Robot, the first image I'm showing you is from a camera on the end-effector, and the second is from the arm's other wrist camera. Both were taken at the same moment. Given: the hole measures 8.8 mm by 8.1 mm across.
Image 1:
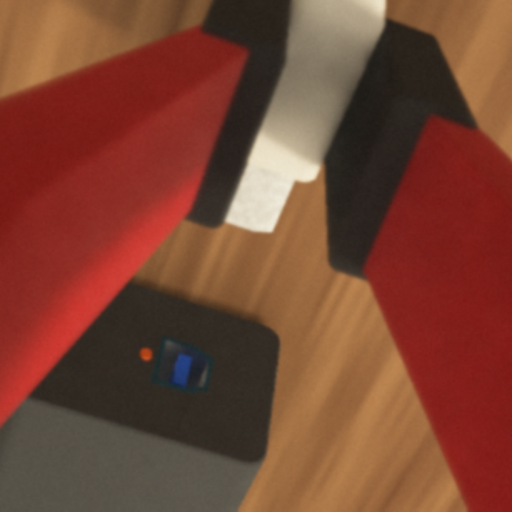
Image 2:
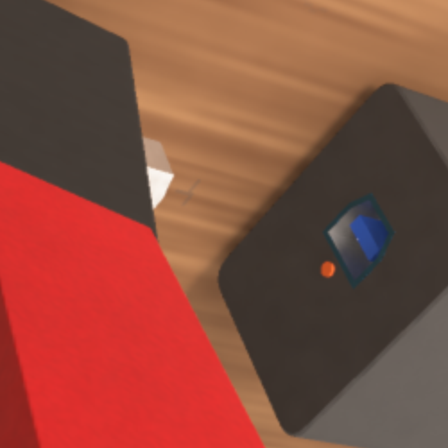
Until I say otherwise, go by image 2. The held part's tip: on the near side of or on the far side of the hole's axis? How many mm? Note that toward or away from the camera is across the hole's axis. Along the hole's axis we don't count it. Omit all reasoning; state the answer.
Near side, 0.1 mm

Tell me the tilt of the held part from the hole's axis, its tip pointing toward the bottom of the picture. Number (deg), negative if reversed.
1.4

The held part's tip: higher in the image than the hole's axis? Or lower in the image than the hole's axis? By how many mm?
Higher, 0.2 mm

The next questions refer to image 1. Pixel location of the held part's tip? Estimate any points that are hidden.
(250, 214)

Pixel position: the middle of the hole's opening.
(183, 366)

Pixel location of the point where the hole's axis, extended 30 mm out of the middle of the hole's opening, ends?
(237, 240)

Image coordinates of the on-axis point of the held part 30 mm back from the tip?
(318, 53)

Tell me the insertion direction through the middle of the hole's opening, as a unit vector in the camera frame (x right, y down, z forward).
[-0.34, 0.80, 0.49]

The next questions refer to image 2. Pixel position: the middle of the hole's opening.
(360, 236)

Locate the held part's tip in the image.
(151, 179)

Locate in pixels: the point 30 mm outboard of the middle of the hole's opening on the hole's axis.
(186, 190)

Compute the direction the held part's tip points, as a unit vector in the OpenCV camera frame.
[0.85, 0.27, 0.46]

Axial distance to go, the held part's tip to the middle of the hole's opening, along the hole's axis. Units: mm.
35.8 mm

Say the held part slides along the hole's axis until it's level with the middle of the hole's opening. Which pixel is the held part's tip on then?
(361, 235)

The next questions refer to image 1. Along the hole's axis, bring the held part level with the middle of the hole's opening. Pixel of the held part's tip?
(185, 366)
